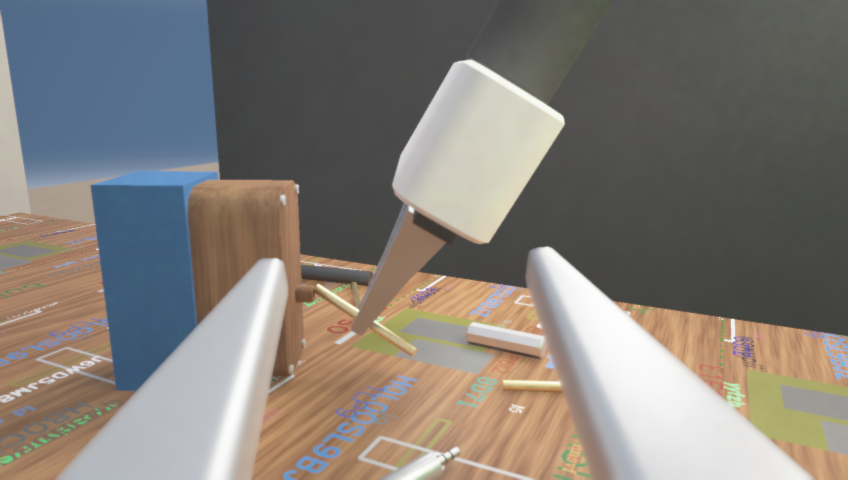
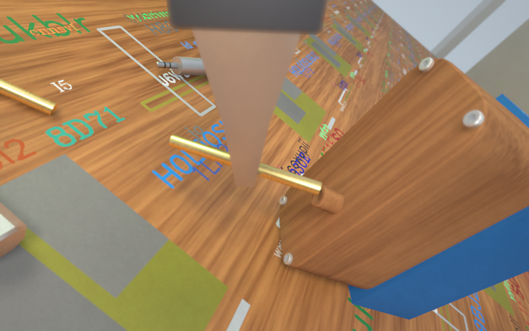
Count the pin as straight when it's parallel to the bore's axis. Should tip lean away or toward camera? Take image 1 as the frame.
toward
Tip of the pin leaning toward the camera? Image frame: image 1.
No
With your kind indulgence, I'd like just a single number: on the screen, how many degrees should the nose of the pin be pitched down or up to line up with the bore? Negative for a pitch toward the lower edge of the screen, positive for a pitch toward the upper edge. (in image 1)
-31°
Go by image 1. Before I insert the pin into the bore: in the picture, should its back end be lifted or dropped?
Lifted
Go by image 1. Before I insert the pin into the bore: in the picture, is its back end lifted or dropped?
Dropped
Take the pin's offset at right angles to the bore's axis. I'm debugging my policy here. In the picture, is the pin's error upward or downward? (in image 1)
Upward
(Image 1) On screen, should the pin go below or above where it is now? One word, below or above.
below
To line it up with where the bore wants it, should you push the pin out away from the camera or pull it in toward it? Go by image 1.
Push out
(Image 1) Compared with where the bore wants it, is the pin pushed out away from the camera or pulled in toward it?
Pulled in
